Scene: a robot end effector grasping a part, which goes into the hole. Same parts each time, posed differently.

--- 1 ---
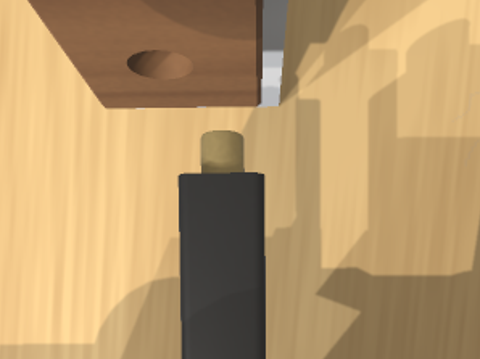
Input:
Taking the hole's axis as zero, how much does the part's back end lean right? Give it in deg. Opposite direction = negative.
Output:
0.0

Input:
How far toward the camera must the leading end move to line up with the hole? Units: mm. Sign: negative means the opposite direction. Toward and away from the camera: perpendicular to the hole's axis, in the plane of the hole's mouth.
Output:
17
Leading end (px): [222, 136]
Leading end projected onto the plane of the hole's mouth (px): [222, 129]
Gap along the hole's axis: 1 mm

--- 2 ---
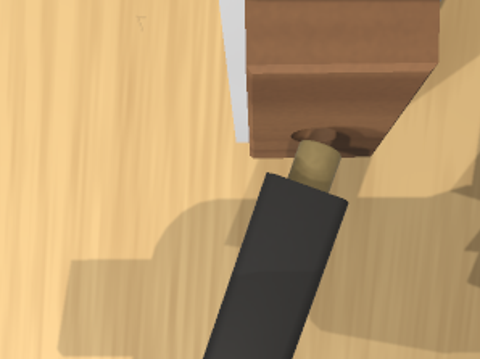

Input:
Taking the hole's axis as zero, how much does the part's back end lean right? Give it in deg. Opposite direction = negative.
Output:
-20.0

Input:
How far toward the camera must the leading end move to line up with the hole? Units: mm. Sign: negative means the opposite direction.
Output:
-3
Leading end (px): [320, 149]
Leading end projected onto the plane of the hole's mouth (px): [321, 126]
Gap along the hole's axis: 3 mm

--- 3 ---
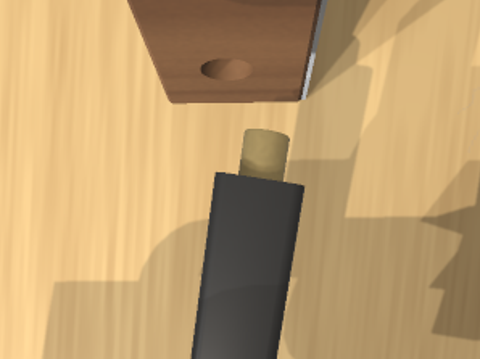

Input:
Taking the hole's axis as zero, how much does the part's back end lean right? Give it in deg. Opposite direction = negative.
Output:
-9.1

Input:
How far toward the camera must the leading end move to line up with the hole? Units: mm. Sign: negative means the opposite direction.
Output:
0
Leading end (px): [267, 133]
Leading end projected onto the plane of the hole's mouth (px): [266, 68]
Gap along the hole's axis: 7 mm

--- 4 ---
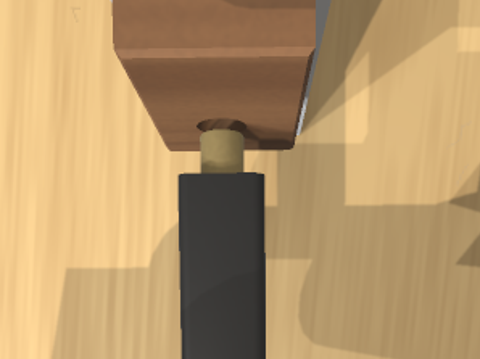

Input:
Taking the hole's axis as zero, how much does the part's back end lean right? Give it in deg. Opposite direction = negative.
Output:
0.0

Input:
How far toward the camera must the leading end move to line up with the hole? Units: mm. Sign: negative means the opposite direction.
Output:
0
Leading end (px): [222, 135]
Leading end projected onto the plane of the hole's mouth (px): [221, 126]
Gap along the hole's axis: 1 mm

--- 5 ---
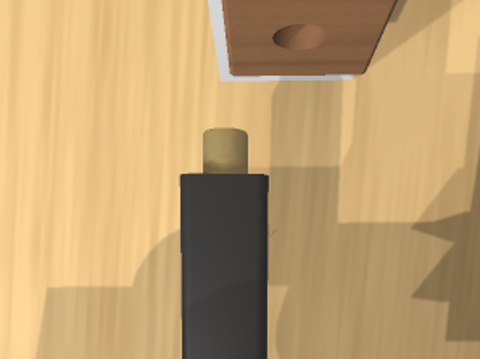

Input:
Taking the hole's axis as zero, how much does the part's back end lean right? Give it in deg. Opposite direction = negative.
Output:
-0.9

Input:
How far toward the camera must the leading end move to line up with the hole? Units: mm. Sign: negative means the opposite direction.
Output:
3
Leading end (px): [225, 133]
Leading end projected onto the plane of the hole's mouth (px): [224, 51]
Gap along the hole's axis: 9 mm

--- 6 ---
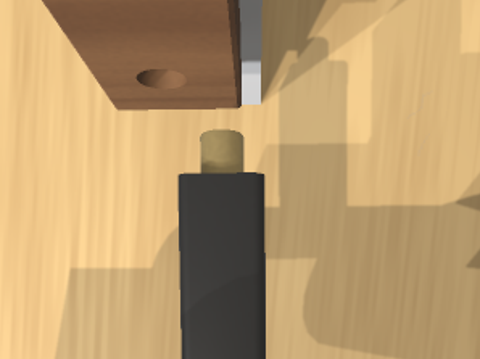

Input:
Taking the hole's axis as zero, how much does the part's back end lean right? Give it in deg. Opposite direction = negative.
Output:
0.0

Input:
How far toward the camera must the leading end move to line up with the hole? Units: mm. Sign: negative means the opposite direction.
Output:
-1
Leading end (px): [222, 135]
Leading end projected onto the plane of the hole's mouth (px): [221, 77]
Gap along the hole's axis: 7 mm

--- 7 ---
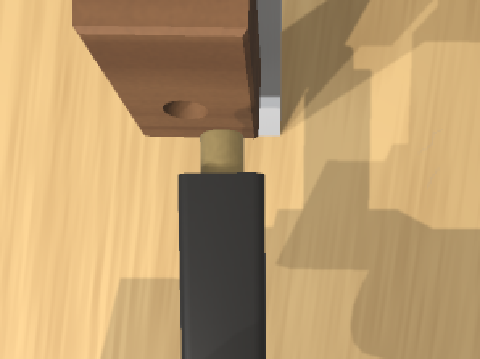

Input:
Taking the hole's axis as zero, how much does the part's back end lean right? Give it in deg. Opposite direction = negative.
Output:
2.9

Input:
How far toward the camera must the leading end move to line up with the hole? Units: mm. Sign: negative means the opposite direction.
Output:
-8
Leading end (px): [222, 135]
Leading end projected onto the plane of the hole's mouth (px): [223, 87]
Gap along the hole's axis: 6 mm
